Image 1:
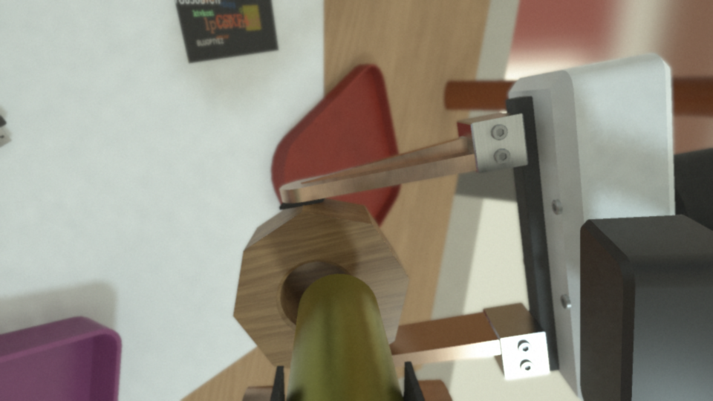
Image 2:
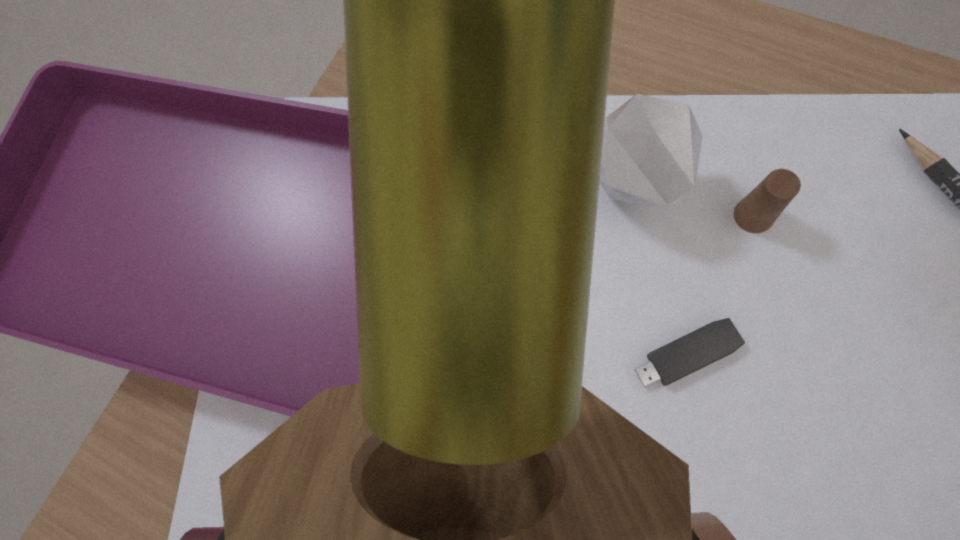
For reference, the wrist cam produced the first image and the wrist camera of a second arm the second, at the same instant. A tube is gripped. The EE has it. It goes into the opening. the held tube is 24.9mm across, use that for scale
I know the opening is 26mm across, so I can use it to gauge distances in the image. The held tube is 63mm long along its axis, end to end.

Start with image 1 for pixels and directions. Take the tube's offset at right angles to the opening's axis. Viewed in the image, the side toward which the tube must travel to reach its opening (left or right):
Left
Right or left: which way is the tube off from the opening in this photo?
It's off to the right.
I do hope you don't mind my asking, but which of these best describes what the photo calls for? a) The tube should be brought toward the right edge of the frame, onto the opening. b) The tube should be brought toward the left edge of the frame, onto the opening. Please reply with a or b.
b
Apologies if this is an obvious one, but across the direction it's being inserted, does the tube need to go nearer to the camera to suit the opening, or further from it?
further
